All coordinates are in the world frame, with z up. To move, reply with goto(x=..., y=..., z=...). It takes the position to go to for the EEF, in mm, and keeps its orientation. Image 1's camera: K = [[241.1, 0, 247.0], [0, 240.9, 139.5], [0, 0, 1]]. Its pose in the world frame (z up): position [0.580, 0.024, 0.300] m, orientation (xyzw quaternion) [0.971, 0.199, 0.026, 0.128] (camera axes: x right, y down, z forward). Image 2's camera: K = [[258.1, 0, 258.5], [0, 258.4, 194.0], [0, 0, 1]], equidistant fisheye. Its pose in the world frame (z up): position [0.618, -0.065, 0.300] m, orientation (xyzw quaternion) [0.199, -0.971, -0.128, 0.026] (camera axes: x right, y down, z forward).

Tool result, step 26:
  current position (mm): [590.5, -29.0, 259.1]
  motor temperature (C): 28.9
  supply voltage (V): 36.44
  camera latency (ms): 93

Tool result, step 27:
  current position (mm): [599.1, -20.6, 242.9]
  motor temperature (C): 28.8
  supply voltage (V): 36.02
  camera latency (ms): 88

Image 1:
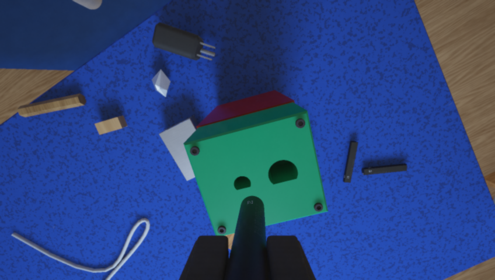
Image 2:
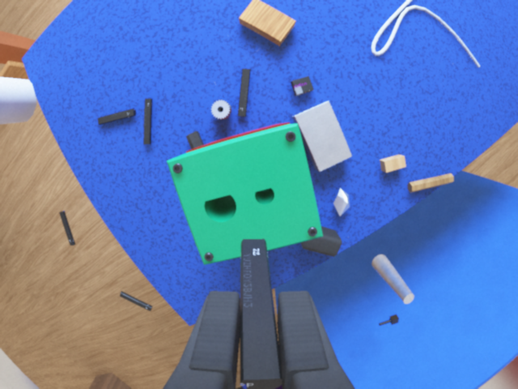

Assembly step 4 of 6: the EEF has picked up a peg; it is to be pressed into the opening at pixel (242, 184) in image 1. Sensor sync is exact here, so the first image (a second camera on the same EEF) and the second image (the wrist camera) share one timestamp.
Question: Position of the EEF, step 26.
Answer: [590.5, -29.0, 259.1]
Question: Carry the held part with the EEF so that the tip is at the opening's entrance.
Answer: goto(x=597.9, y=-30.6, z=202.2)
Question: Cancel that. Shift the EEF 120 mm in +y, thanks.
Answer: goto(x=599.1, y=99.4, z=242.9)
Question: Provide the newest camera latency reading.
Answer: 88 ms
